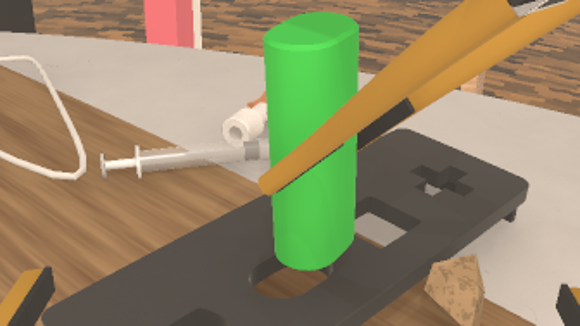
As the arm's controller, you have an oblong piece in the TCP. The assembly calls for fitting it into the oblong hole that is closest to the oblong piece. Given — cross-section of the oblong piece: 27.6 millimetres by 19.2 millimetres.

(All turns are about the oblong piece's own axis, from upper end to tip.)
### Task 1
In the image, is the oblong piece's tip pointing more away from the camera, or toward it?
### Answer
away
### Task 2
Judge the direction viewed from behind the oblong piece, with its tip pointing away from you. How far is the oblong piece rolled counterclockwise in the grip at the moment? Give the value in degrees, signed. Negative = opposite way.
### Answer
10.2
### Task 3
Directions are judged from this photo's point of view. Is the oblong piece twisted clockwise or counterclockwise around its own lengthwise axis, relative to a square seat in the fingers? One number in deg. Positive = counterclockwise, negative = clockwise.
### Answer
10.2
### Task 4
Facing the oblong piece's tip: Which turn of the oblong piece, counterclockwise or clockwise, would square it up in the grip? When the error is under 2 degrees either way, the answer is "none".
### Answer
counterclockwise
